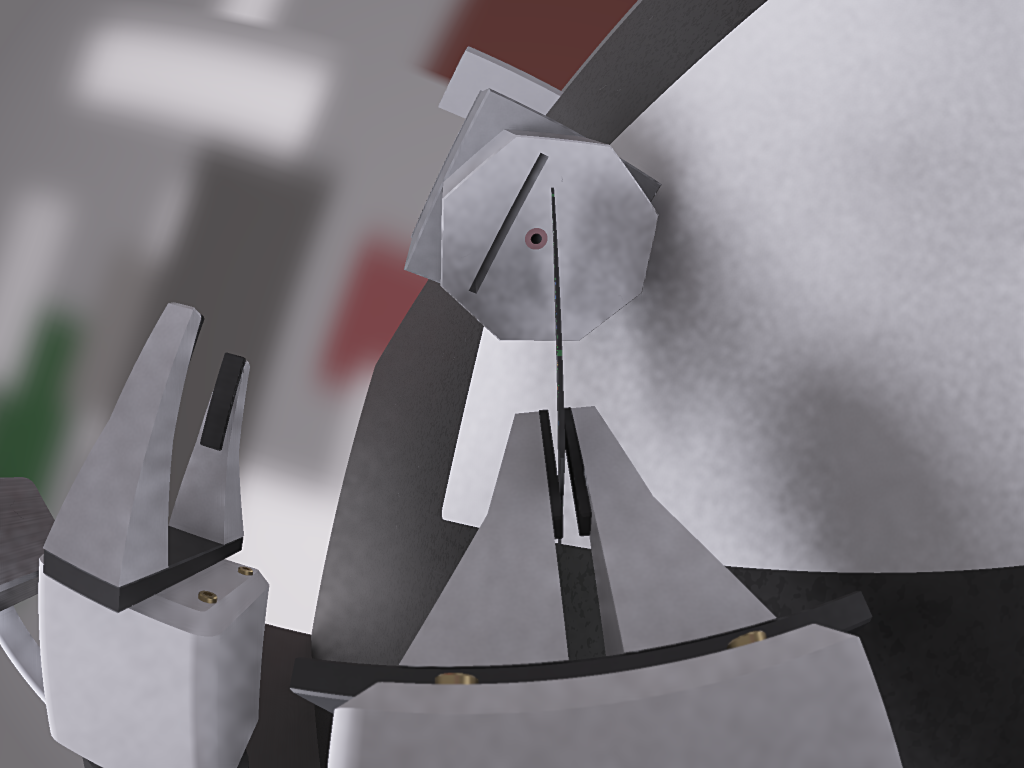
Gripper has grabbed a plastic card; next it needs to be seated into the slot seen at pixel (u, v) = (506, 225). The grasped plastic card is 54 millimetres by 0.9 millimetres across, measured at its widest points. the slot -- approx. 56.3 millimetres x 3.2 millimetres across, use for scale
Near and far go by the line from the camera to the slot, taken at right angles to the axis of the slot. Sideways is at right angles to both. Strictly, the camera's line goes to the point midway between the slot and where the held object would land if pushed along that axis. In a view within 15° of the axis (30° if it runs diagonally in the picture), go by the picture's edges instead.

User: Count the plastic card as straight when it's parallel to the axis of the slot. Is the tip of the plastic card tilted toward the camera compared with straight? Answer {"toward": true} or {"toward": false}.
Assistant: {"toward": true}
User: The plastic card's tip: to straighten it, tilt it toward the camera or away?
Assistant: Away, by 12°.
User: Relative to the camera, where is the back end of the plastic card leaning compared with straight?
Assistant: Away from the camera
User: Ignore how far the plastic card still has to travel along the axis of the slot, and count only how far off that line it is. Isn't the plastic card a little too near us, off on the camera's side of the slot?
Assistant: No
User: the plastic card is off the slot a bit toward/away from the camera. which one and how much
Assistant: away, 13.9 mm
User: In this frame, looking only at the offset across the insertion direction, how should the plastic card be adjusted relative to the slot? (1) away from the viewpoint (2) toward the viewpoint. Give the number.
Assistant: 2
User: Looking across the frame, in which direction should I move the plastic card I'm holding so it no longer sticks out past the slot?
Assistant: To the left.
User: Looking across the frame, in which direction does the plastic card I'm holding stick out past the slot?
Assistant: To the right.
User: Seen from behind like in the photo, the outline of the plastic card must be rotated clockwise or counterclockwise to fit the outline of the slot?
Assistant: clockwise
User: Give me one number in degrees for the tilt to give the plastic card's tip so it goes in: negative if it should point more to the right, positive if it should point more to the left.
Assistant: +17°
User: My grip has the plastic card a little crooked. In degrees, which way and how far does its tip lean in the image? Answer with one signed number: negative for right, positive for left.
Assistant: -17°
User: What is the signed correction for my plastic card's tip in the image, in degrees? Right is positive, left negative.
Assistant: -17°
